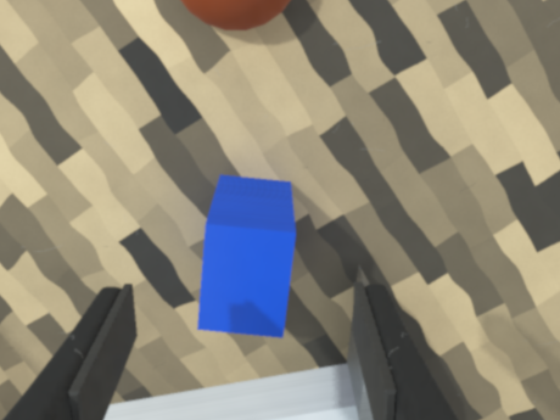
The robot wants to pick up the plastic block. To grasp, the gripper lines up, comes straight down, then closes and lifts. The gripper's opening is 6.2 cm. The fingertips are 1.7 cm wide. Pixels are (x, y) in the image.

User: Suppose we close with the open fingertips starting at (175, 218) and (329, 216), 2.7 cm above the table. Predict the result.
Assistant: It's held firmly, and lifts cleanly.
